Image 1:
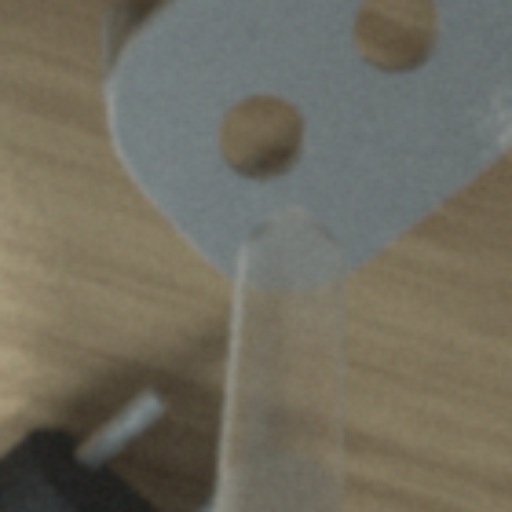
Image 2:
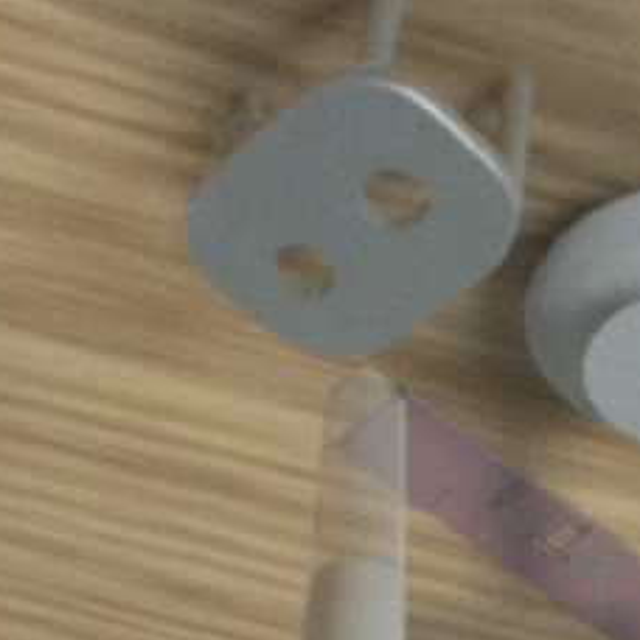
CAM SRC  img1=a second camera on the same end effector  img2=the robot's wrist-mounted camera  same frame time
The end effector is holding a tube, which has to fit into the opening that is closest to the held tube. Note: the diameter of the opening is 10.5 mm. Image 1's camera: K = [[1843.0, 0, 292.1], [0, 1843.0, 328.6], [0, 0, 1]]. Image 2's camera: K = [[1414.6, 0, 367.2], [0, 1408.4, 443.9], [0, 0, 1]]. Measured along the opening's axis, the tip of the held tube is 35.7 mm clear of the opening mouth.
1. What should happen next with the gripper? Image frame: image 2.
Tilt the tube's back end 4 degrees left and 12 degrees away from the camera, pivoting on its tip. Shift the tube 1.0 mm left and 2.8 mm towards the camera. Then guide it straight in.
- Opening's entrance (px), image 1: (263, 137)
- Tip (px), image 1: (293, 216)
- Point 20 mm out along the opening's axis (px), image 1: (279, 193)
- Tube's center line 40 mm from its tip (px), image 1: (282, 462)
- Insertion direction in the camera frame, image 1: [-0.10, -0.39, 0.91]
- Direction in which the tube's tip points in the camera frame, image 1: [0.02, -0.55, 0.84]
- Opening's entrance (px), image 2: (393, 200)
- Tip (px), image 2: (366, 374)
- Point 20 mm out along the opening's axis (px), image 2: (377, 283)
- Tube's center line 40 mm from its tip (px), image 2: (357, 564)
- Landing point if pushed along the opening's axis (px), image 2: (396, 217)
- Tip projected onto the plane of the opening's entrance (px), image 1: (261, 113)
